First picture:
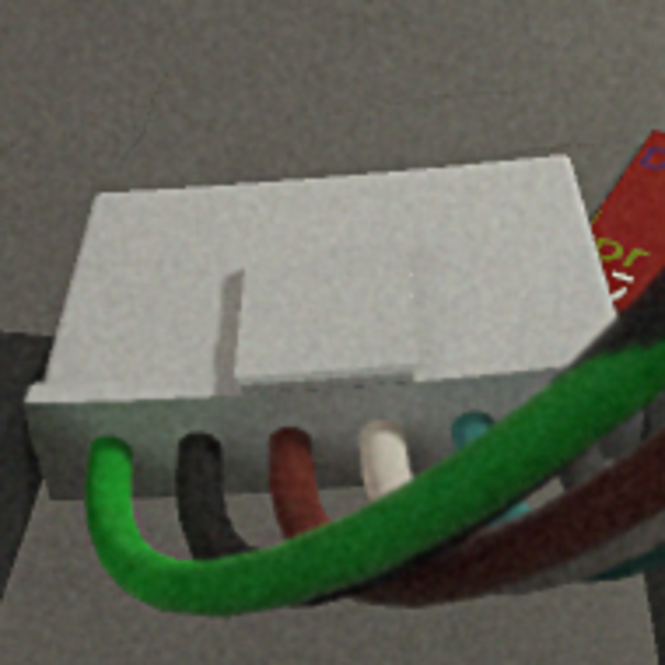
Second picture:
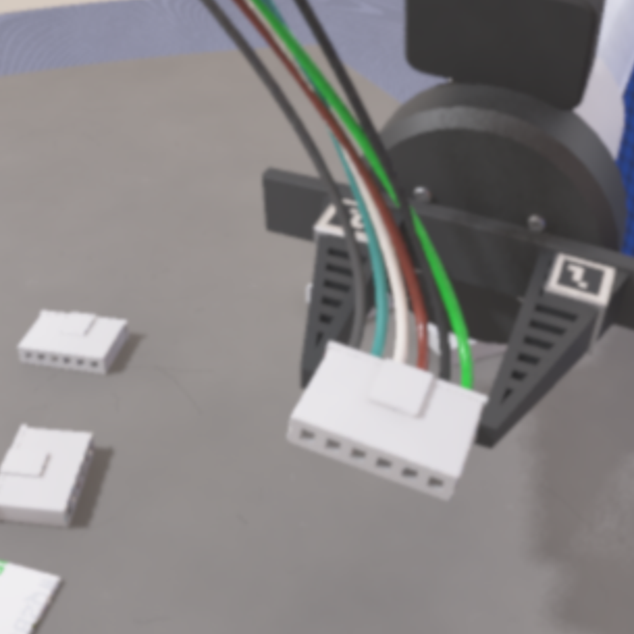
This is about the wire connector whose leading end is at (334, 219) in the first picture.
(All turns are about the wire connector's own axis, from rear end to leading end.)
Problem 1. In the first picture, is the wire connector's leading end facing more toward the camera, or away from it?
Away

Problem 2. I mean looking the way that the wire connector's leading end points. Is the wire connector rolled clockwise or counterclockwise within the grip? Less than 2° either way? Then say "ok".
Counterclockwise

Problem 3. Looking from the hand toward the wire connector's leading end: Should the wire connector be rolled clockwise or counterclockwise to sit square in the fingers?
Clockwise
